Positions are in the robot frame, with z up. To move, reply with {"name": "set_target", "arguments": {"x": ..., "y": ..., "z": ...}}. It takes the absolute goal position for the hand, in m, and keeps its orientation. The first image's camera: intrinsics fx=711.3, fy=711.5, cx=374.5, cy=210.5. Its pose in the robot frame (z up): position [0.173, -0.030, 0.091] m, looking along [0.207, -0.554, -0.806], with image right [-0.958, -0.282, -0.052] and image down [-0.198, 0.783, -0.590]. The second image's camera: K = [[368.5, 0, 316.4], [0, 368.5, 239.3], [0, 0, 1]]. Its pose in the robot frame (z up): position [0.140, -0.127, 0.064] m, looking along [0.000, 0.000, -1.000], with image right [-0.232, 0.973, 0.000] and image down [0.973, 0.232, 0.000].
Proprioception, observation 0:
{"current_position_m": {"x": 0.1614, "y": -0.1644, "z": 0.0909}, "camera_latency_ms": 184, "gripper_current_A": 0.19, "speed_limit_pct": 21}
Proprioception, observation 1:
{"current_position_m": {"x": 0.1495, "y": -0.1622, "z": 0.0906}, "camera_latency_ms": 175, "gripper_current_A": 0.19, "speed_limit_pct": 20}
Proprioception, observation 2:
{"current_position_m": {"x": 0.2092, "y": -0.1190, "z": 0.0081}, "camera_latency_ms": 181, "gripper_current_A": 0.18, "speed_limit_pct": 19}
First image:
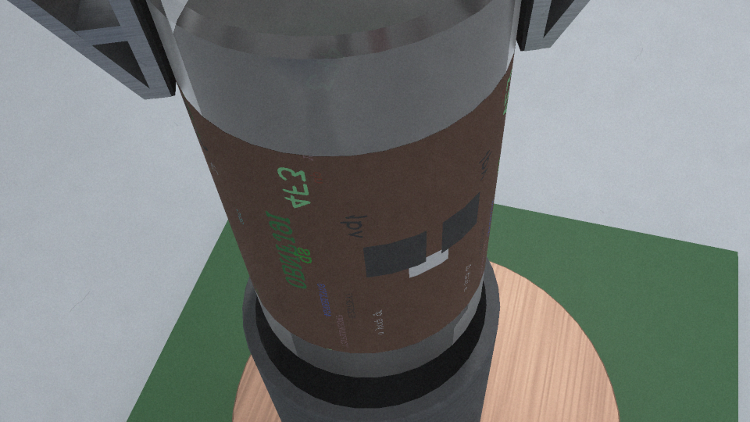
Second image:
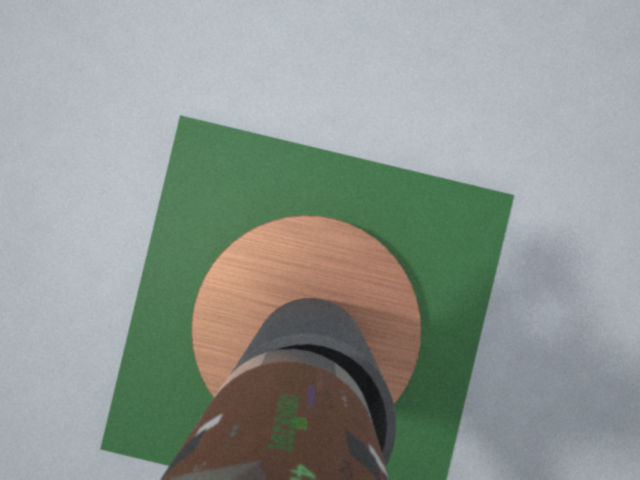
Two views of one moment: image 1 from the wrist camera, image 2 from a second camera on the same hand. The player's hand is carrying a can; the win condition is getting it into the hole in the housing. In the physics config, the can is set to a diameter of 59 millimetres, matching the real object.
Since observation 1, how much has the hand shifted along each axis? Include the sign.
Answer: {"x": 0.0597, "y": 0.0432, "z": -0.0825}
